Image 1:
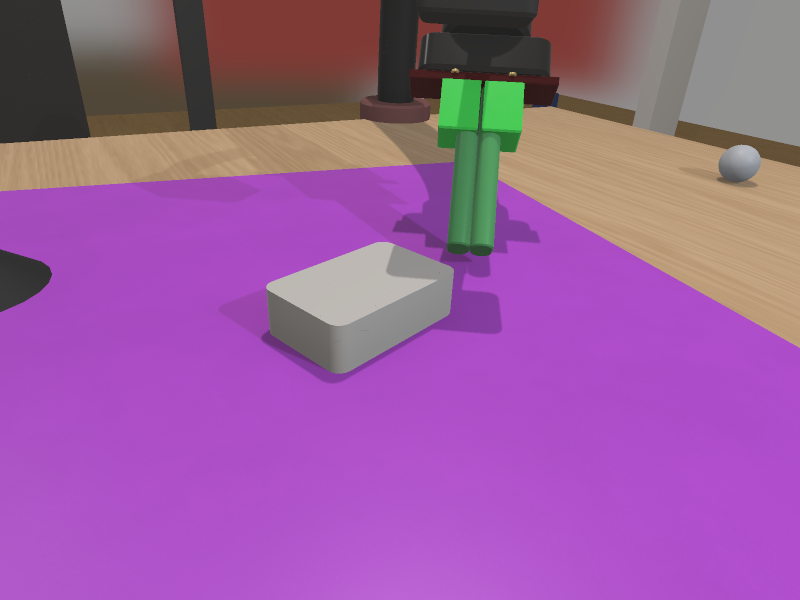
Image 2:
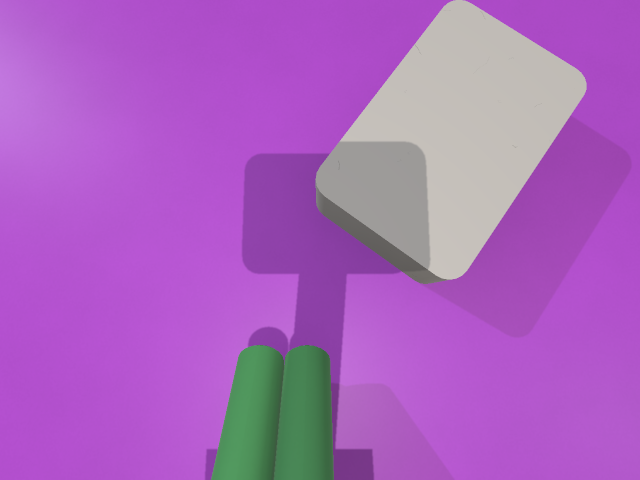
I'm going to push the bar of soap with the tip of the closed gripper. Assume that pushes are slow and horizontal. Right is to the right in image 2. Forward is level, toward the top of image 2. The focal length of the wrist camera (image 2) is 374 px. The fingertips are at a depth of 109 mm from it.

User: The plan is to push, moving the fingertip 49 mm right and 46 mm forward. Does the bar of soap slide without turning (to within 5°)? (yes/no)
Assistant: no

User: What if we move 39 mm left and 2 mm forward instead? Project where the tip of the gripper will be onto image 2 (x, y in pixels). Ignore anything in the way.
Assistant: (150, 357)
